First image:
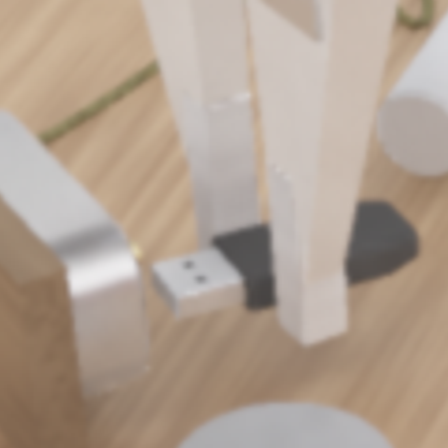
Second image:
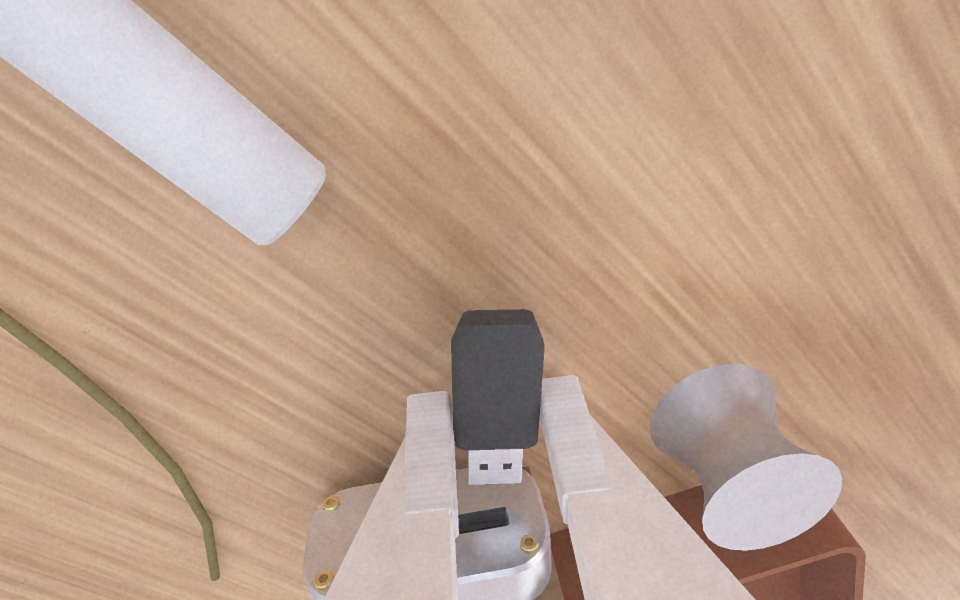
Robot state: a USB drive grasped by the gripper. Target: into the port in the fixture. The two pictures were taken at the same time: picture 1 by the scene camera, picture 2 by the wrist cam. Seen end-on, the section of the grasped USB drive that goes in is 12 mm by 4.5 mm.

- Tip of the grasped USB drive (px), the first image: [164, 292]
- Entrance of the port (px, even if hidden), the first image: [105, 269]
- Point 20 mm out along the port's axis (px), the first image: [212, 231]
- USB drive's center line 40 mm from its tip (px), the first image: [383, 233]
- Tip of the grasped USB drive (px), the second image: [494, 477]
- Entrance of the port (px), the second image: [480, 520]
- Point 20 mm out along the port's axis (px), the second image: [472, 460]
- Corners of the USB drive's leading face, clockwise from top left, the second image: [467, 470], [519, 468], [521, 483], [468, 485]
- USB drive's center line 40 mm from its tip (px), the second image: [497, 332]
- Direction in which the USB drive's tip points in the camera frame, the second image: [0.00, 0.86, 0.51]
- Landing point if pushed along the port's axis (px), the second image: [497, 499]
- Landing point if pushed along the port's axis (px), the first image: [120, 308]

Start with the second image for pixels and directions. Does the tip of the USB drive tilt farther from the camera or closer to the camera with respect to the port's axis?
Closer

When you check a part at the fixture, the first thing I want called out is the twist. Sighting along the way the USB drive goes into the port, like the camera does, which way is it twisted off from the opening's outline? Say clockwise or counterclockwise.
clockwise

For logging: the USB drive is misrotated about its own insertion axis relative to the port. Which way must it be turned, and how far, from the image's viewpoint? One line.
counterclockwise 5 degrees

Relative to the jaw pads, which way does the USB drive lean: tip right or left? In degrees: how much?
Left, 6°

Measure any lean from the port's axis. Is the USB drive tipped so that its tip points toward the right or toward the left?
Its tip points toward the left.

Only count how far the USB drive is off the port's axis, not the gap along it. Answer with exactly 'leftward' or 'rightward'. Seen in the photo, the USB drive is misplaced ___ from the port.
rightward

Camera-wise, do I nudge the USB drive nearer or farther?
nearer

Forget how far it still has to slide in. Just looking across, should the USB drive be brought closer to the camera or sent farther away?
closer
